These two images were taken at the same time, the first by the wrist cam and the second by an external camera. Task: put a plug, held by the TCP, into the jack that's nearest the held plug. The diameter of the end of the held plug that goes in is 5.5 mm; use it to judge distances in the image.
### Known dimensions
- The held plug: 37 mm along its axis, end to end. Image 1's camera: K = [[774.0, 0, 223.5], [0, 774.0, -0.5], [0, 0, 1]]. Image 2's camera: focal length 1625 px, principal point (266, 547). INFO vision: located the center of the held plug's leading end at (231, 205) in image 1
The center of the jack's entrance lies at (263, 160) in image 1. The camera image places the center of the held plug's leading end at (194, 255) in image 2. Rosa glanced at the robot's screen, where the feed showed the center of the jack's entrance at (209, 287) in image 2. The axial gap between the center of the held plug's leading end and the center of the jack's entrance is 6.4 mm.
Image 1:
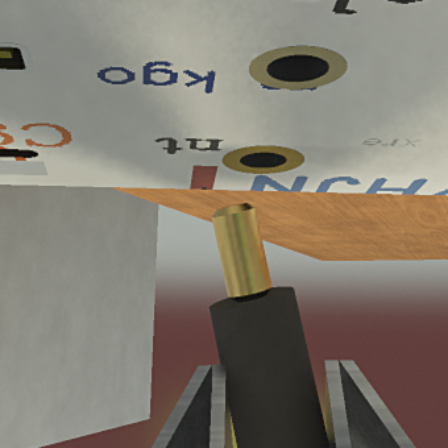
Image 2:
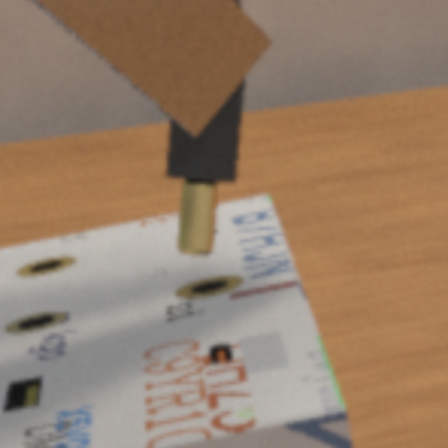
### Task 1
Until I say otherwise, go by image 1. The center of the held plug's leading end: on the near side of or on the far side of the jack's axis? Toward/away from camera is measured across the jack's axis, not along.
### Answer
near side

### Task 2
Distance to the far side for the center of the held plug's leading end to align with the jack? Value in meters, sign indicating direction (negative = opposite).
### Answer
0.0017

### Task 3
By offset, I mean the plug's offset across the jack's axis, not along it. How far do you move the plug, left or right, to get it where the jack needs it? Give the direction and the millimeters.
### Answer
4.1 mm right

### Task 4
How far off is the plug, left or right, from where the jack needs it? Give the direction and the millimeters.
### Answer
4.1 mm left

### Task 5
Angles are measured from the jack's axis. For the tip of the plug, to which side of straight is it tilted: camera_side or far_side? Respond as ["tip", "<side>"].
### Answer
["tip", "camera_side"]

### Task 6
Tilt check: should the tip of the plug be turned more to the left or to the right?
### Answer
right

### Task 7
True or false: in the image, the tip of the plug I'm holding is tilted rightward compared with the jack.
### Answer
False
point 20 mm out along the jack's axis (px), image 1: (268, 325)
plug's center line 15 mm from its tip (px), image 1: (258, 332)
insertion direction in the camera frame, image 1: [0.00, -0.86, 0.52]
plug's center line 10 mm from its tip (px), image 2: (200, 186)
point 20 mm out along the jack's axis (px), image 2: (182, 157)
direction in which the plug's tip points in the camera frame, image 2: [-0.09, 0.98, 0.18]
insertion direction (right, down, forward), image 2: [0.18, 0.89, 0.42]
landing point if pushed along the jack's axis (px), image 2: (203, 296)
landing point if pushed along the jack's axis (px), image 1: (231, 156)

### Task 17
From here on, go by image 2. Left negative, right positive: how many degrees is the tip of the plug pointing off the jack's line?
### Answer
-17°
